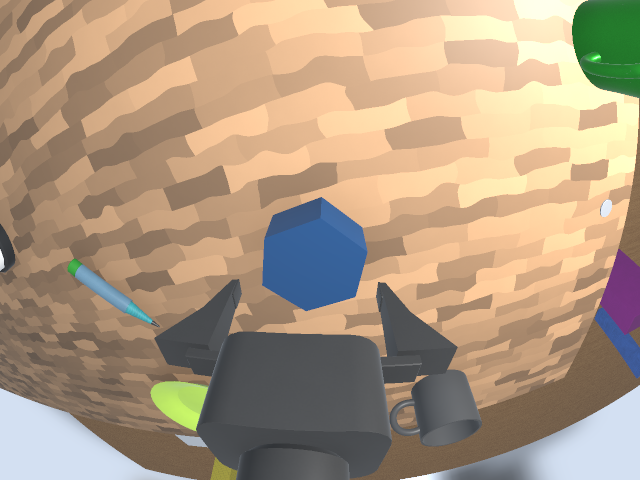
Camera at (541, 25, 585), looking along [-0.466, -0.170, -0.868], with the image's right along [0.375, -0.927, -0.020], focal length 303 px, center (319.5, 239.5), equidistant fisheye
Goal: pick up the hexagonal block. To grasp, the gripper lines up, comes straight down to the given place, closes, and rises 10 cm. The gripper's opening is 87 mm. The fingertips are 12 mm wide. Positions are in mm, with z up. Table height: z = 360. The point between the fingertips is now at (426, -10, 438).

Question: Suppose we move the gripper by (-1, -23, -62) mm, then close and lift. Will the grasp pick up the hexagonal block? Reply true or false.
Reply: false

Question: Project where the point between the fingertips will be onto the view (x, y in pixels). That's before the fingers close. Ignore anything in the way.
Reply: (338, 250)

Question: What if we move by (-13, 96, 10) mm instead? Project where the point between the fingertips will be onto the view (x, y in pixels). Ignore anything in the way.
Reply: (156, 262)

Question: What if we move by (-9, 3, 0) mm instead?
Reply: (299, 297)

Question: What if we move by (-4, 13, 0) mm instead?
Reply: (286, 286)

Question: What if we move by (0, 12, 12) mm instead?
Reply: (287, 294)

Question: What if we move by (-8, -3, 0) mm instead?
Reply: (308, 298)

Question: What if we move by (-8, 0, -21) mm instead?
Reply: (305, 278)

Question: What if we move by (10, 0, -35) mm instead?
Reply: (315, 247)
